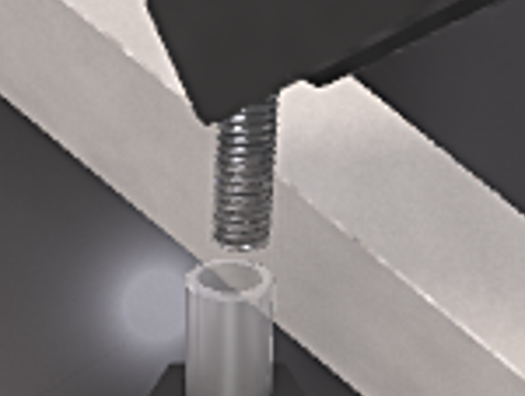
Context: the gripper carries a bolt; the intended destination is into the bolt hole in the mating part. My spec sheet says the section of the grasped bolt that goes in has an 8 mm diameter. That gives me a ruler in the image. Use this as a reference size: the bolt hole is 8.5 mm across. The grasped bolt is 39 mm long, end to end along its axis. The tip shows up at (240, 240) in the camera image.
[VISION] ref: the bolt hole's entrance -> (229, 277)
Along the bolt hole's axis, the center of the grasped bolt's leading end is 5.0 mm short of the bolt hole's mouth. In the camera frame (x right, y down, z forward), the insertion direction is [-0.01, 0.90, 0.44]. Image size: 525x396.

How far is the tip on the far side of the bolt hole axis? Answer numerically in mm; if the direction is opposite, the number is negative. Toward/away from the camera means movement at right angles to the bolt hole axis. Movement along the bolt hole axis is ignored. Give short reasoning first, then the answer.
Tip at (240, 240), bolt hole at (229, 277)
Gap along the axis ≈ 5.0 mm
Pushed straight in, it lands at (239, 274)
Its miss has a component of 3.0 px away from the camera
Scale that way ≈ 3.44 px/mm
Offset = 3.0 / 3.44 = 0.9 mm
So: 0.9
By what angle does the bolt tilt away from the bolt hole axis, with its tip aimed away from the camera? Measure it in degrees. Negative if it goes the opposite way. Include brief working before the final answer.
If it were straight, the bolt would be seen about 65° from end-on
It's seen about 67° from end-on
Its tail end leans 67 - 65 = 2° away from the camera, so its tip points towards the camera
So: -2
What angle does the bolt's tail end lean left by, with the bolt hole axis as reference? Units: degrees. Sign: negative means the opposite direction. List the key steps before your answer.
Tip at (240, 240)
10 mm back along its center line: (244, 168)
If it were straight, that would be at (241, 169)
The difference has a component of 2.7 px right
At about 7.87 px/mm, that's 2.7 / 7.87 = 0.3 mm
Its tail end leans asin(0.3 / 10) = 2° that way, so its tip points left
So: -2
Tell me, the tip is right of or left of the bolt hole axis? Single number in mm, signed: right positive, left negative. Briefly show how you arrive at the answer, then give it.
Tip at (240, 240), bolt hole at (229, 277)
Gap along the axis ≈ 5.0 mm
Pushed straight in, it lands at (239, 274)
Its miss has a component of 9.9 px right
Scale that way ≈ 7.55 px/mm
Offset = 9.9 / 7.55 = 1.3 mm
So: 1.3
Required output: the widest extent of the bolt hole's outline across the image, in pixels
64
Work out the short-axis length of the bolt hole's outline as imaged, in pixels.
29
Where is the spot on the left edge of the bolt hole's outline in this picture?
(197, 276)
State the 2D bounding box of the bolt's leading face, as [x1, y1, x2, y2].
[211, 229, 269, 252]
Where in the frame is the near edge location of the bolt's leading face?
(240, 252)
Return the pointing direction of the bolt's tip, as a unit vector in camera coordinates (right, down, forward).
[-0.04, 0.92, 0.39]
